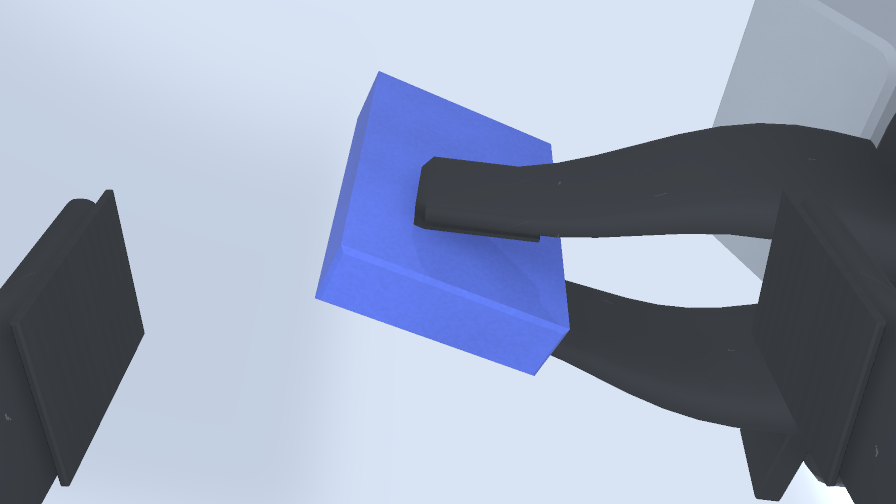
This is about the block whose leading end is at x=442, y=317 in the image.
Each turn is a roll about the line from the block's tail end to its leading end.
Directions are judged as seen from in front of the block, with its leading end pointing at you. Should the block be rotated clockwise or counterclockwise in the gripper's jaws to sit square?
Counterclockwise
